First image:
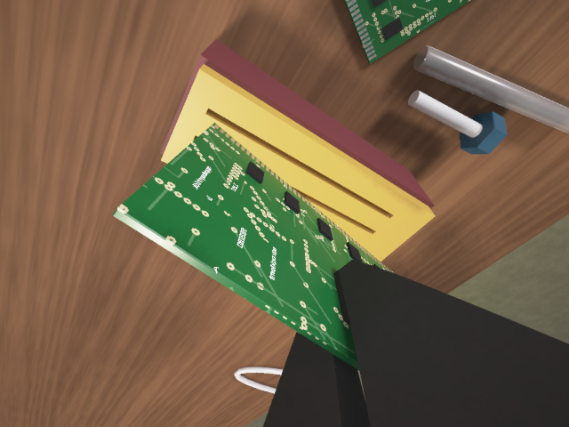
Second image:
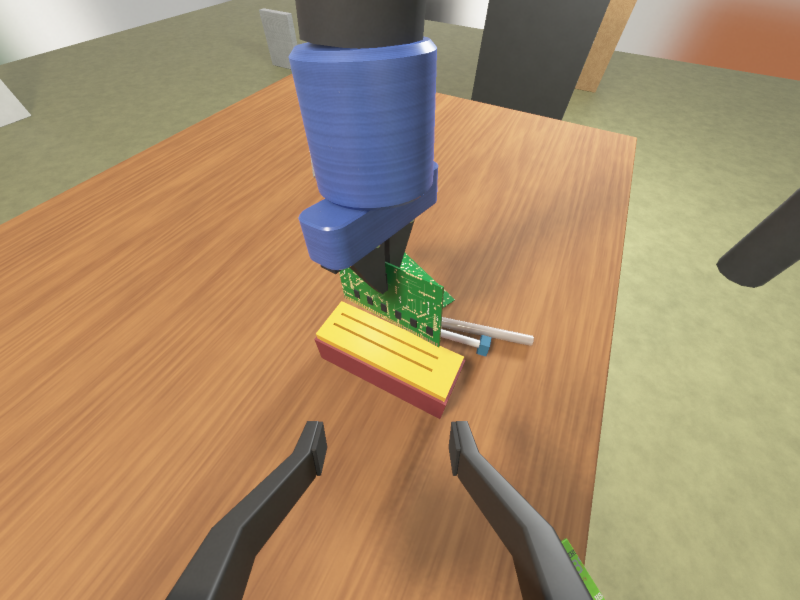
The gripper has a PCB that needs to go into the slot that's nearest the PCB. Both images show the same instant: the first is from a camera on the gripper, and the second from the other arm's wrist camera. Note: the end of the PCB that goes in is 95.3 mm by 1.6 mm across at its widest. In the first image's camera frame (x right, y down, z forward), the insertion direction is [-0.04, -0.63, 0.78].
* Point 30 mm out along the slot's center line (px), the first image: (321, 215)
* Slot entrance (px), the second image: (387, 335)
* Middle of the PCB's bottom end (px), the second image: (388, 320)
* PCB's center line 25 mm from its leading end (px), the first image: (331, 256)
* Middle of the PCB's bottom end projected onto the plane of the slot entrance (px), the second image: (388, 337)

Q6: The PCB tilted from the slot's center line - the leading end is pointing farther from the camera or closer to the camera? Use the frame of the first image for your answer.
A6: Farther
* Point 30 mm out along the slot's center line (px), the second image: (387, 315)
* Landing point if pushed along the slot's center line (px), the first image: (313, 176)

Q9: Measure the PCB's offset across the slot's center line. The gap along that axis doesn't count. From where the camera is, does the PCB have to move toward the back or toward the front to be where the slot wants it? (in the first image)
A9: front
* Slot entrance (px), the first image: (312, 171)
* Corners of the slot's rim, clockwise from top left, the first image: (212, 110), (391, 213), (387, 217), (209, 116)

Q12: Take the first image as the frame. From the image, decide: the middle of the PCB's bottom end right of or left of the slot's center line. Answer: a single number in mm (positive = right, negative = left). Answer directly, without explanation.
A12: 0.1

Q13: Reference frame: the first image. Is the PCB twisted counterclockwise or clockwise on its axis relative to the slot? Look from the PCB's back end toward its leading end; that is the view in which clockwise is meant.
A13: Clockwise

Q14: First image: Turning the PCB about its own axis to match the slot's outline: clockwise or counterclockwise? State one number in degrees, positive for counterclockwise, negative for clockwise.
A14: 9.1
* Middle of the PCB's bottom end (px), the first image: (322, 215)
